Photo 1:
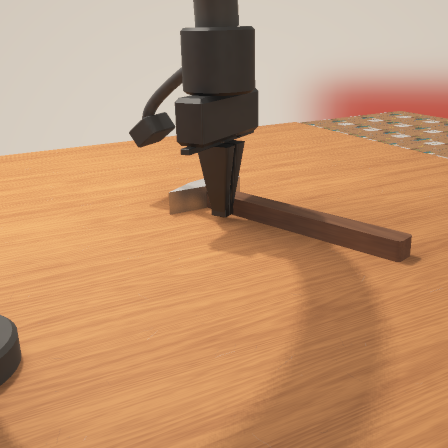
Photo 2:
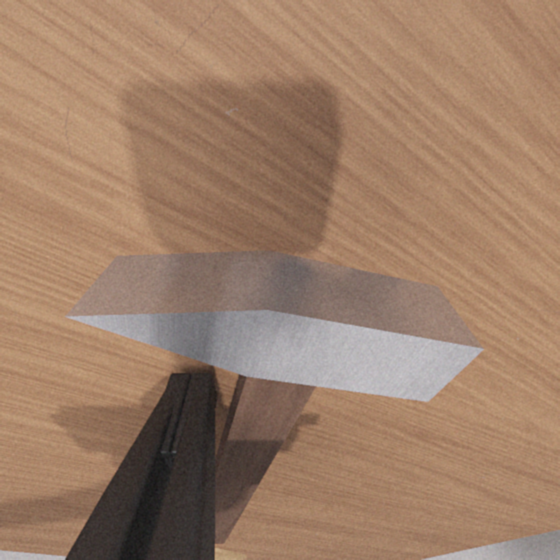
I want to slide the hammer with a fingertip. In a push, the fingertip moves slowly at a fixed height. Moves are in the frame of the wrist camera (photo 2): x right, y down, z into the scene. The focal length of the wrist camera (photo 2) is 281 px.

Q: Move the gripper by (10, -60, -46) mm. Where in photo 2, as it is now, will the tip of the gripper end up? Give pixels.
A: (179, 220)

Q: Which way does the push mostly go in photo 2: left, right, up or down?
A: up

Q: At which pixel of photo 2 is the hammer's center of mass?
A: (294, 356)

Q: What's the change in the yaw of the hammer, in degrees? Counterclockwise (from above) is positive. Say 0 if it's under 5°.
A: -31

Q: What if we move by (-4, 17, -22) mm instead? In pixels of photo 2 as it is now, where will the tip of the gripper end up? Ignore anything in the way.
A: (165, 458)
